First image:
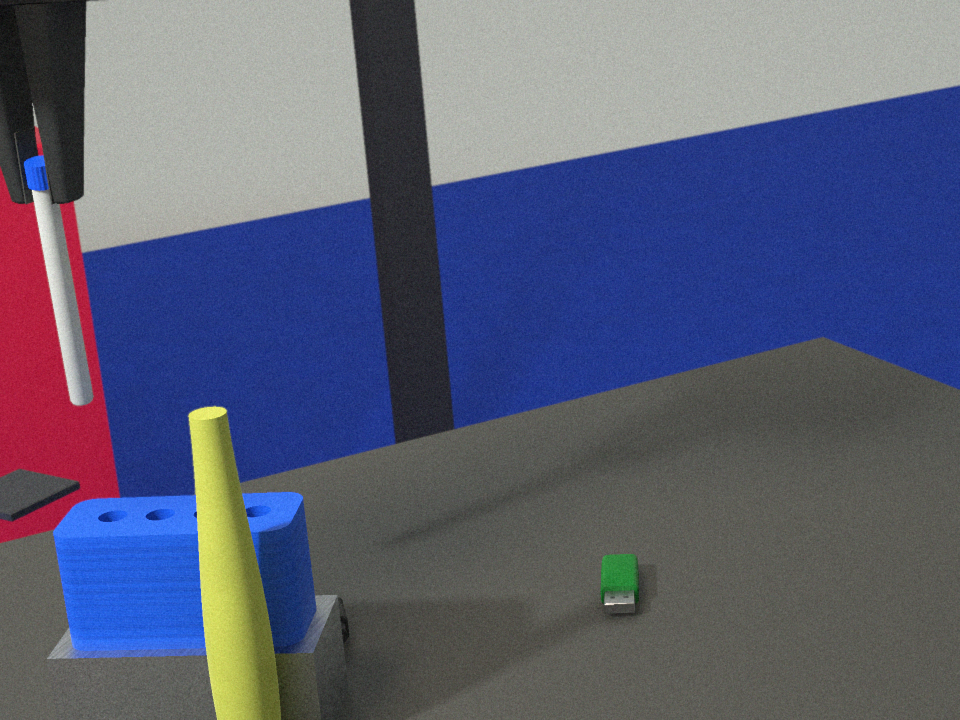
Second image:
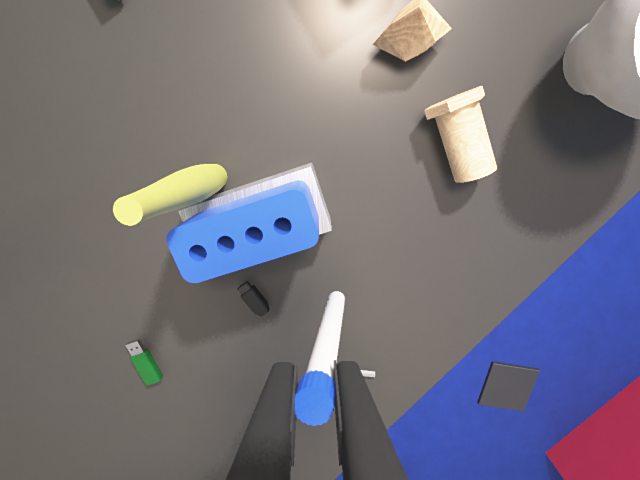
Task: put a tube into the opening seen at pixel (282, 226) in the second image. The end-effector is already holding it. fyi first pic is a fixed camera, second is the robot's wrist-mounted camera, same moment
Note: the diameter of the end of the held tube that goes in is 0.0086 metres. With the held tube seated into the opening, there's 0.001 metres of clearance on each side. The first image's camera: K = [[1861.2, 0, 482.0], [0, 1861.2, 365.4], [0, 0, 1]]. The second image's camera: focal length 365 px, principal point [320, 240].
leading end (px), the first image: [82, 400]
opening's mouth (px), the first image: [112, 516]
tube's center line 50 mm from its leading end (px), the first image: [61, 282]
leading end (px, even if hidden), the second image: [336, 298]
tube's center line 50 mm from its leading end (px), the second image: [328, 335]
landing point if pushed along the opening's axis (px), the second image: [334, 276]
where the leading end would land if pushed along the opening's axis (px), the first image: [94, 477]

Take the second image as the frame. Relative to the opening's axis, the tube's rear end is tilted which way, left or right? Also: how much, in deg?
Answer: left, 7°

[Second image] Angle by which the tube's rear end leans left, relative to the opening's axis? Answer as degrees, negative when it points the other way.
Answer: 7

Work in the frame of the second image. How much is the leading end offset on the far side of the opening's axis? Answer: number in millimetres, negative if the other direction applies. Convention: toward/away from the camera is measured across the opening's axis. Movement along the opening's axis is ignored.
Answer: 28

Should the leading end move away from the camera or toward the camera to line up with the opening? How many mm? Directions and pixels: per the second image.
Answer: toward, 28 mm

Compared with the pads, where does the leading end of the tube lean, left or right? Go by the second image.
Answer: right

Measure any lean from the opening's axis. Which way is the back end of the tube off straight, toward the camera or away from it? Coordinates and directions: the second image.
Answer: Toward the camera, by 8°.

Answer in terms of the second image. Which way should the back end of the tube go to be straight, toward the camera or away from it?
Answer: Away from the camera, by 8°.

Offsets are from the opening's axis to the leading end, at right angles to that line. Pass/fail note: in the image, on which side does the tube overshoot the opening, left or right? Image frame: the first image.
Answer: Left

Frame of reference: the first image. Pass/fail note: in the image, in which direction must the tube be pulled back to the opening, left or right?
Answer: Right
